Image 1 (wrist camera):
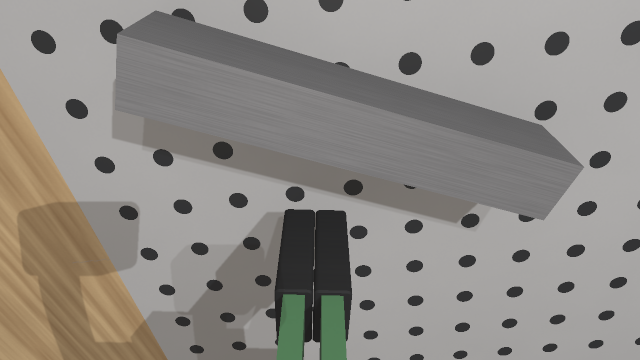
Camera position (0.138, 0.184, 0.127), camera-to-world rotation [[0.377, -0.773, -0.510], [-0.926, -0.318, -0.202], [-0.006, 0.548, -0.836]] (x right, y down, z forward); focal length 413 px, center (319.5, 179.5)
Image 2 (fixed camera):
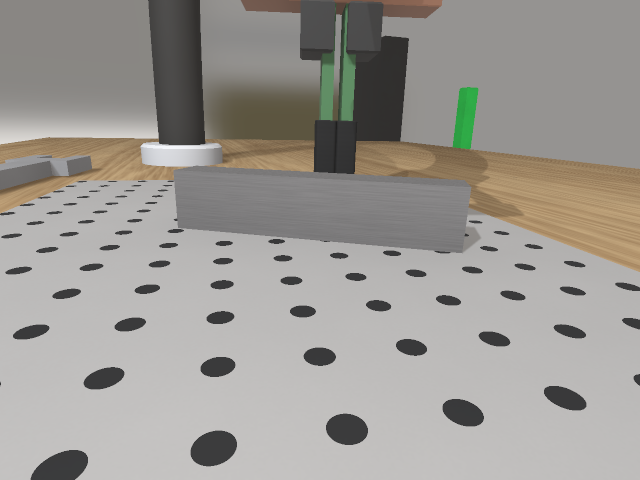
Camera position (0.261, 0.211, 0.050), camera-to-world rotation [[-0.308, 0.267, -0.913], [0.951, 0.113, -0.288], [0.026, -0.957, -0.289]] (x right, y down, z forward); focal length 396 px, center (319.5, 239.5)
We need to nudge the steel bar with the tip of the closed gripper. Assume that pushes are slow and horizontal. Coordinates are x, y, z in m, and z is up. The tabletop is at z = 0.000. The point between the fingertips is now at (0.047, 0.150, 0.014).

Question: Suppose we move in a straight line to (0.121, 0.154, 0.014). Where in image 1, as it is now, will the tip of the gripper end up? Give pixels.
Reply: (404, 34)

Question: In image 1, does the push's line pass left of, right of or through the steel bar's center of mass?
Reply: Right of it

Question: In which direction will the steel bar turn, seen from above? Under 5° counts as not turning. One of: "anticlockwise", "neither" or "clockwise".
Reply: anticlockwise
